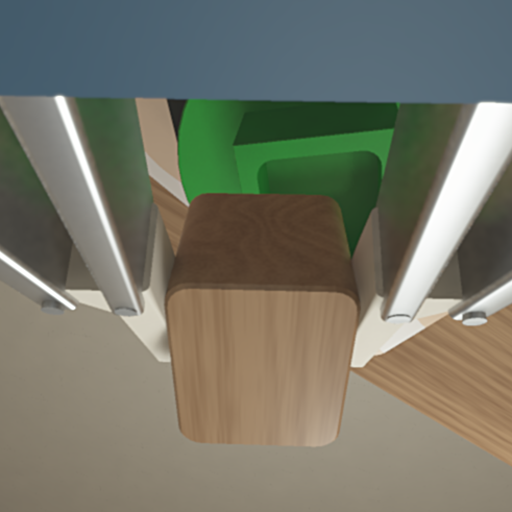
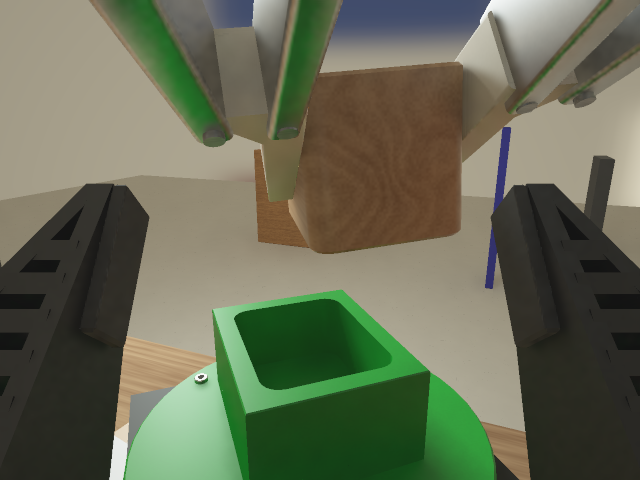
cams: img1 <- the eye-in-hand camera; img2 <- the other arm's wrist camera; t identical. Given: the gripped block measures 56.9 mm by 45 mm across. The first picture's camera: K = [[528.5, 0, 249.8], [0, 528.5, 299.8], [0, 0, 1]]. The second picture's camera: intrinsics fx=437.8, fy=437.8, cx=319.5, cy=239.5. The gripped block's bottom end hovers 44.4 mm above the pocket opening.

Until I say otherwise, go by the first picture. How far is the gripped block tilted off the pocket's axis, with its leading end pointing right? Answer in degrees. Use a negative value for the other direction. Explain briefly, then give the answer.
Leading end at (262, 273)
30 mm back along its center line: (261, 335)
If it were straight, that would be at (251, 336)
The difference has a component of 9.5 px right
At about 3.61 px/mm, that's 9.5 / 3.61 = 2.6 mm
Its tail end leans asin(2.6 / 30) = 5° that way, so its leading end points left
So: -5
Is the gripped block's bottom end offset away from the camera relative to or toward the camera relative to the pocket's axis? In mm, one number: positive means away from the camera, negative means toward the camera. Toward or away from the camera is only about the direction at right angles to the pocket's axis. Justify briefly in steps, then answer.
The first picture: leading end at (262, 273), pocket at (322, 225)
The second picture: leading end at (364, 220), pocket at (306, 335)
Let g be the gap along the axis, d the offset away from the first picture's camera, and s the offset to the right in the first picture
s ≈ -19.3 mm
In the first picture it looks 15.5 mm out along the axis: 0.5 g + 0.86 d + 0.08 s = 15.5
In the second picture it looks 37.2 mm out along the axis: 0.88 g + 0.48 d - 0.06 s = 37.2
Solving: g = 44.1 mm, d = -5.8 mm
So: -5.8
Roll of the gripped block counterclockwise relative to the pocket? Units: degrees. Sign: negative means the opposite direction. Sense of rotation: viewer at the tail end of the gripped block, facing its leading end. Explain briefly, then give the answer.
Across its leading end, its midline runs from (195, 271) to (329, 274)
Matched to the pocket, that would run from (197, 280) to (330, 265)
So it's rolled about 9° clockwise
So: -9
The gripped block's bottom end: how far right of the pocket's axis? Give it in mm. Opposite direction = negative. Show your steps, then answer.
Leading end at (262, 273), pocket at (322, 225)
Gap along the axis ≈ 44.4 mm
Pushed straight in, it lands at (274, 206)
Its miss has a component of 49.8 px left
Scale that way ≈ 2.58 px/mm
Offset = 49.8 / 2.58 = 19.3 mm
So: -19.3
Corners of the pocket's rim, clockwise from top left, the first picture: (254, 161), (382, 148), (383, 281), (274, 286)
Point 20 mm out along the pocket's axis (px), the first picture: (321, 253)
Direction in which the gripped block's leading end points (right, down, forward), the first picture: [0.03, -0.61, 0.79]
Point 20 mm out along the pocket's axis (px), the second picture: (305, 285)
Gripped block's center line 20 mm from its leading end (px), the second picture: (360, 160)
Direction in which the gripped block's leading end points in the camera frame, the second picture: [0.09, 0.95, 0.31]
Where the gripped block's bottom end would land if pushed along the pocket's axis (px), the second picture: (361, 339)
